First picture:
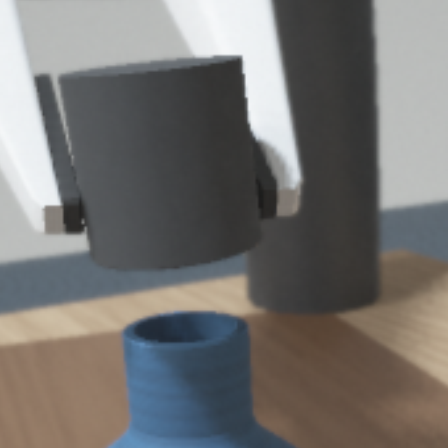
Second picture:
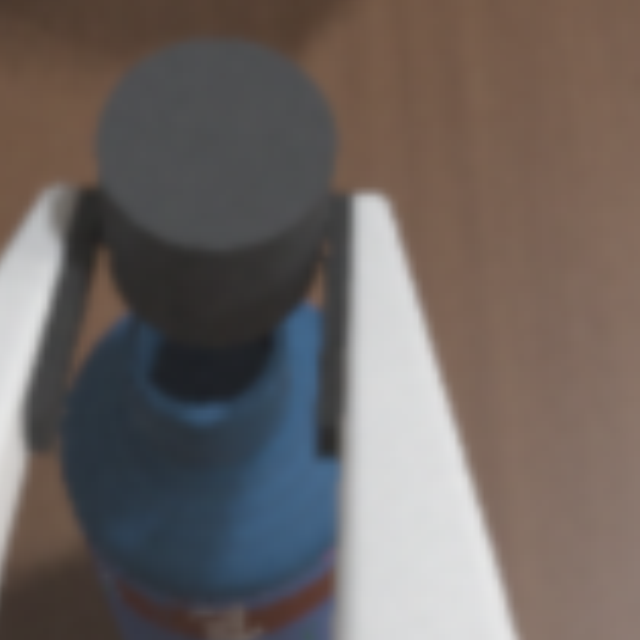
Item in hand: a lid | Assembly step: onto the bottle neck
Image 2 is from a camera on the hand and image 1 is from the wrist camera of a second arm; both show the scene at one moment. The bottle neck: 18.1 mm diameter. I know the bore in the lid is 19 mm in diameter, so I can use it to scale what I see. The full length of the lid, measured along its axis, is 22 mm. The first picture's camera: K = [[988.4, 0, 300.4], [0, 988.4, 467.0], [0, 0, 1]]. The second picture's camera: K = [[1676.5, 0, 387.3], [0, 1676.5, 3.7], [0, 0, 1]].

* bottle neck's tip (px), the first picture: [185, 327]
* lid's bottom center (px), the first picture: [177, 248]
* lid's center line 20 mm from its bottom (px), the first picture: [153, 86]
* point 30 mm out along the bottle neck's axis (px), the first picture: [169, 103]
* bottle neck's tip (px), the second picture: [205, 341]
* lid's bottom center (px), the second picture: [215, 246]
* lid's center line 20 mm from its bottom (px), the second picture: [217, 152]
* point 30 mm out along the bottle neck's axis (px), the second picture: [185, 213]
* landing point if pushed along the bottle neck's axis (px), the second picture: [221, 296]
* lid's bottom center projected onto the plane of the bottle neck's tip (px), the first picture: [183, 338]

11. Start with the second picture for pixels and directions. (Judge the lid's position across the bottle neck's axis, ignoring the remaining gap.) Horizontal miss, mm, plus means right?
2.4 mm

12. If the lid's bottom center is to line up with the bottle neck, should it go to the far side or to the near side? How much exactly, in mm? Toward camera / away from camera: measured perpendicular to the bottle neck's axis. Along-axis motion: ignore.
near side, 5.0 mm

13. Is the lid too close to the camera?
No.

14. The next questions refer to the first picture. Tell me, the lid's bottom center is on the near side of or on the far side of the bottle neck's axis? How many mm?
near side, 5.5 mm
